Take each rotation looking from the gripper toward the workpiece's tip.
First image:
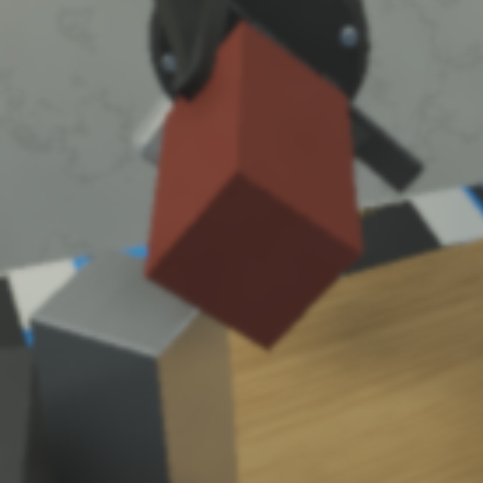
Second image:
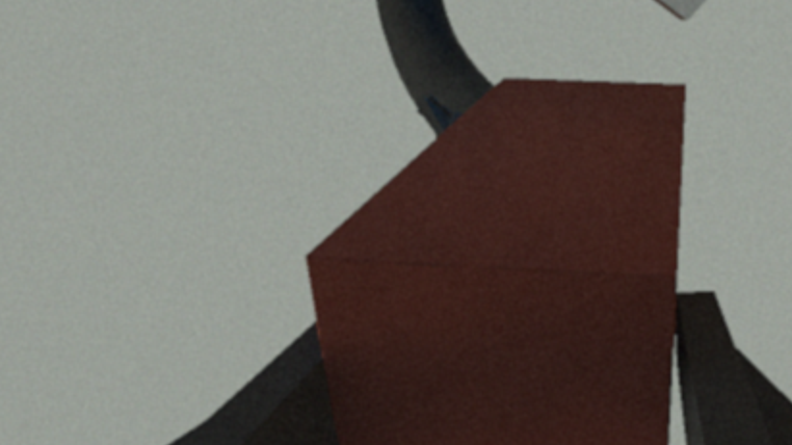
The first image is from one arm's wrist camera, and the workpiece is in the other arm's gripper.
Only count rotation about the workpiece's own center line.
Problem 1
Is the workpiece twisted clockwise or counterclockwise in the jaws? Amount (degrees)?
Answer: clockwise, 3°
